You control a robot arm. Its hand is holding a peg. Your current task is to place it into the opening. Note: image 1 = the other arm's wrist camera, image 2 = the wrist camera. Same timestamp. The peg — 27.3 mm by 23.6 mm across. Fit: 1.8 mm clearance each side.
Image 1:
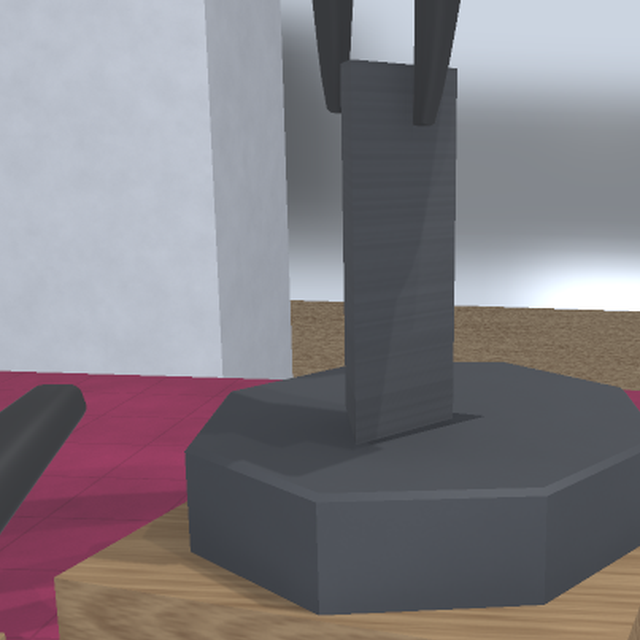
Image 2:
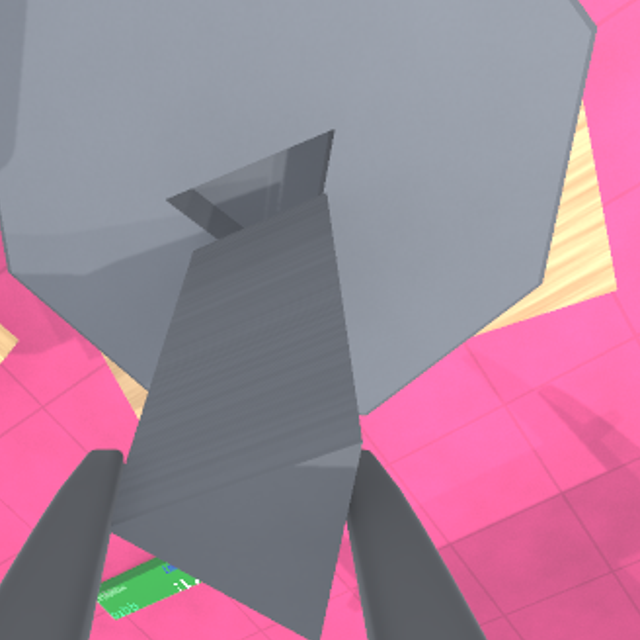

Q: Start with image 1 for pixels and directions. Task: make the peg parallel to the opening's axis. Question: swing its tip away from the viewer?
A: no
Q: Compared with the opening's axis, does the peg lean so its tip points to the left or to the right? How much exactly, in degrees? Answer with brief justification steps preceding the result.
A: Tip at [385, 422]
50 mm back along its center line: [384, 205]
If it were straight, that would be at [382, 205]
The difference has a component of 1.4 px to the right
At about 4.65 px/mm, that's 1.4 / 4.65 = 0.3 mm
Its back end leans asin(0.3 / 50) = 0° that way
So: 0°
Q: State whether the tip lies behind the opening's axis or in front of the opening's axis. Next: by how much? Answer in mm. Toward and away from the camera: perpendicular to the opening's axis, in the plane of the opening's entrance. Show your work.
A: Image 1: tip at [385, 422], opening at [405, 420]
Image 2: tip at [275, 259], opening at [267, 214]
Let g be the gap along the axis, d the offset away from image 1's camera, and s the offset to the right in image 1
s ≈ -4.7 mm
In image 1 it looks -0.3 mm out along the axis: 0.95 g + 0.3 d = -0.3
In image 2 it looks 3.0 mm across the axis (right is positive): -0.83 d + 0.55 s = 3.0
Solving: g = 1.8 mm, d = -6.7 mm
So: 6.7 mm in front
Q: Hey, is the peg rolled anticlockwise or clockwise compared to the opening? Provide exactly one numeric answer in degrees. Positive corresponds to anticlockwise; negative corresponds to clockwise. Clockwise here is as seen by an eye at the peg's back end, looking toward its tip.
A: 2
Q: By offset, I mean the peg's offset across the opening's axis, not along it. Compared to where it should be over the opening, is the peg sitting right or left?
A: left
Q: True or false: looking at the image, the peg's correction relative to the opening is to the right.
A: True
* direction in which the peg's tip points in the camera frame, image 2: [0.06, -0.53, 0.85]
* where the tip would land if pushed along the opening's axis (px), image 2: [275, 256]
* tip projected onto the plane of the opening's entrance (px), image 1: [385, 429]
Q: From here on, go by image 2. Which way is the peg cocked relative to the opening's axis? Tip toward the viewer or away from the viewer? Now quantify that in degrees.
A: 1° toward
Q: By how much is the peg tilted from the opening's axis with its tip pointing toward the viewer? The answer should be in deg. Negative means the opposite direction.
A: 1
